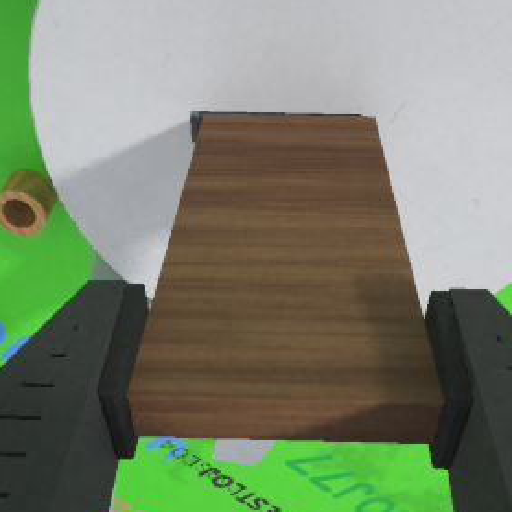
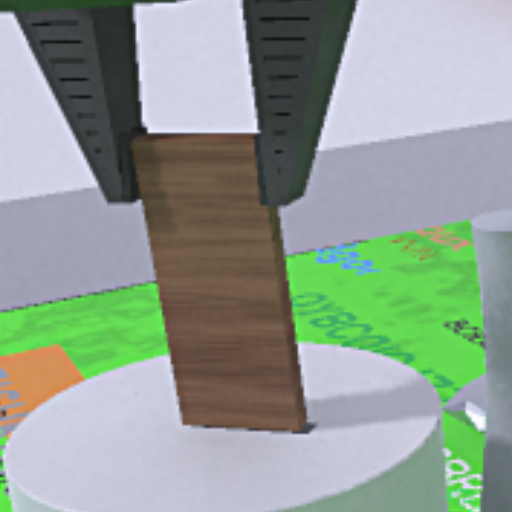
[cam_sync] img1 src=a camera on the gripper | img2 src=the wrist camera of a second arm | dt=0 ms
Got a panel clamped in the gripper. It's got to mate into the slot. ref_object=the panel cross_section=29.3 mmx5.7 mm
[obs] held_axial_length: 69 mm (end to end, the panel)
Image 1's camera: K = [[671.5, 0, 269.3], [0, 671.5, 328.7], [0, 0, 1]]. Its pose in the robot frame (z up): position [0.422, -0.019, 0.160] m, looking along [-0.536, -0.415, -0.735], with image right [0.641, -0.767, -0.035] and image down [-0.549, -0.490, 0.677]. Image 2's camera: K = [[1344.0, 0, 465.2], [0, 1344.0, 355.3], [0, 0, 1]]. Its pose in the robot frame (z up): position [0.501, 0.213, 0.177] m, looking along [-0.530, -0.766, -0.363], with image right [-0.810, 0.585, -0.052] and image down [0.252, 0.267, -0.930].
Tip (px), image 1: (288, 130)
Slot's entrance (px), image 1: (275, 128)
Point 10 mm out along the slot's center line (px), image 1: (273, 157)
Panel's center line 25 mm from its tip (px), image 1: (287, 199)
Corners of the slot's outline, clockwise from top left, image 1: (189, 110), (362, 114), (358, 146), (191, 142)
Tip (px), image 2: (244, 422)
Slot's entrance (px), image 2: (254, 425)
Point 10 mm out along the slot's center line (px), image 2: (249, 385)
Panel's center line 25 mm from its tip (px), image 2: (229, 324)
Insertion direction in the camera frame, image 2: [0.05, 0.93, 0.36]
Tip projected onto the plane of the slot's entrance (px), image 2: (245, 424)
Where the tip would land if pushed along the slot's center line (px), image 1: (288, 129)
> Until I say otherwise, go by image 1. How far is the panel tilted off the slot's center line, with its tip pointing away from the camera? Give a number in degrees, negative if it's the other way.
+4
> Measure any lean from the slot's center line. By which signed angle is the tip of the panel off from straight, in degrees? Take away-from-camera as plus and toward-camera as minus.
+4°
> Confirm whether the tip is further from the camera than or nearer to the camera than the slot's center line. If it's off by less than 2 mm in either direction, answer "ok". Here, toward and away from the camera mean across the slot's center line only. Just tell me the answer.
ok
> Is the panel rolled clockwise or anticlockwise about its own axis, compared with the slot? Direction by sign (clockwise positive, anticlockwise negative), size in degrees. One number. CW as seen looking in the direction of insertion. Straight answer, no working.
0
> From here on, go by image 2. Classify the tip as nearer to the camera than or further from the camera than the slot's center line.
Further
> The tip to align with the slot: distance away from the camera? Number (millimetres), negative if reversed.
-1.1
